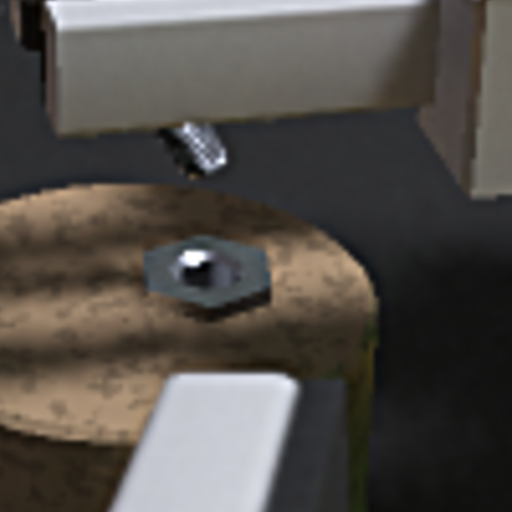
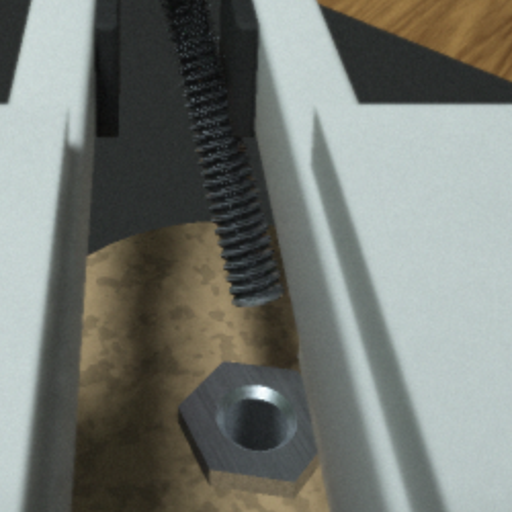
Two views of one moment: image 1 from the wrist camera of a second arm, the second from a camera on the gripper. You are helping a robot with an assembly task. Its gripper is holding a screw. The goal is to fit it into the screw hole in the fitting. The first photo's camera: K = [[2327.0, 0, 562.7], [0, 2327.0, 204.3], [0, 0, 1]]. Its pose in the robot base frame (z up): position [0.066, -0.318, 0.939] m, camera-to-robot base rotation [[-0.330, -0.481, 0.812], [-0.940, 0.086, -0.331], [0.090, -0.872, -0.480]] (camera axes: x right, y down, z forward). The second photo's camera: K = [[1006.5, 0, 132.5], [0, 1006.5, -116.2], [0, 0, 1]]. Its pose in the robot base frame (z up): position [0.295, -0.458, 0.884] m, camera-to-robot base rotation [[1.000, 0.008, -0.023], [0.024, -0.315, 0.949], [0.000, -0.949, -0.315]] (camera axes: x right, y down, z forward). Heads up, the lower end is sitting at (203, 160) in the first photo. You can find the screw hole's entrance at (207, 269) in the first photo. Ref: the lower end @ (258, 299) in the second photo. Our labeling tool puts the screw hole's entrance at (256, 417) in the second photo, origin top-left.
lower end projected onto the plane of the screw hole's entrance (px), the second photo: (253, 411)
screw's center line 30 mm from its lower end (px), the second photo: (190, 22)
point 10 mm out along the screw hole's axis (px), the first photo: (208, 198)
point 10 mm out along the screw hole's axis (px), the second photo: (259, 344)
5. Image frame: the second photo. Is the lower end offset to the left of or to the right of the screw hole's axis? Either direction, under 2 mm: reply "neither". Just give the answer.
neither
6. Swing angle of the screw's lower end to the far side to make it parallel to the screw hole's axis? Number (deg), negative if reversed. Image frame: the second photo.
27
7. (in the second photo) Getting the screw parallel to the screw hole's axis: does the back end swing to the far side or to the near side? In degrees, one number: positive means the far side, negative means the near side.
-27
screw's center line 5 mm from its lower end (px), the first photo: (186, 135)
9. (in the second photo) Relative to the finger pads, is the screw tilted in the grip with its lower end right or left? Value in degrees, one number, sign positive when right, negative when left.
14
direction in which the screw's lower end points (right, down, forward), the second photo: [0.23, 0.95, -0.18]
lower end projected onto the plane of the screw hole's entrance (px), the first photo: (201, 271)
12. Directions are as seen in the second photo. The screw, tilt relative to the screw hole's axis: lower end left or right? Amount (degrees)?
right, 18°
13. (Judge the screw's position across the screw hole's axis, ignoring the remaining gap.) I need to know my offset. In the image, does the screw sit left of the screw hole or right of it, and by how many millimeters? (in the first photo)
Left of it, 0.7 mm
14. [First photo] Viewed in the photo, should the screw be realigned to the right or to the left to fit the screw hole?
Right
